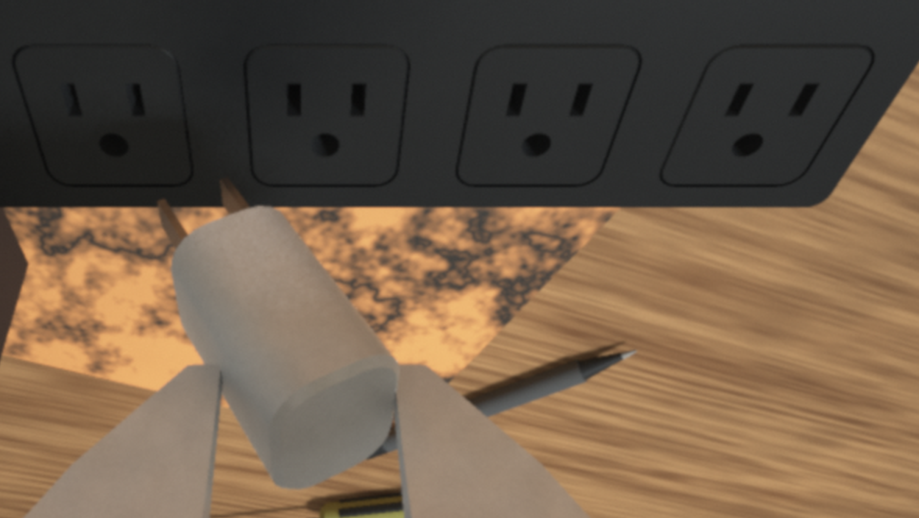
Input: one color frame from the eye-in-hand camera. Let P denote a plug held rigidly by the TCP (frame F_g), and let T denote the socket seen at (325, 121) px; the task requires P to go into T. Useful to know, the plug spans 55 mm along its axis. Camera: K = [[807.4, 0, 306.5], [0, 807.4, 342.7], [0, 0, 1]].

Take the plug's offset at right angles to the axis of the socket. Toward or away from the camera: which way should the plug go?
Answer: Toward the camera

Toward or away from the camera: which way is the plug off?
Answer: Away from the camera

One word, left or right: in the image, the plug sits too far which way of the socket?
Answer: left

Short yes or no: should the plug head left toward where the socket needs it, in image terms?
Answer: No

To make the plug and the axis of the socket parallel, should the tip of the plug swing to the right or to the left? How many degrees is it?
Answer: Right, 29°

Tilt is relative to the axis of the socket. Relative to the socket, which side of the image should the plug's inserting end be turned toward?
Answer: Right

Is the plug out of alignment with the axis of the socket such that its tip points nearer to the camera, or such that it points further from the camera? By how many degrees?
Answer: Further, 3°

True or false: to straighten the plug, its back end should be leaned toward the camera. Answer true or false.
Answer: false
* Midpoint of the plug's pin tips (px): (196, 221)
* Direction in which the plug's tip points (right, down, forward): [-0.48, -0.68, 0.55]
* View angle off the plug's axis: 45°
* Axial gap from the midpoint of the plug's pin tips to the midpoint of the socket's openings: 21.0 mm
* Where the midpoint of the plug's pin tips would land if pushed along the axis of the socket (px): (205, 152)
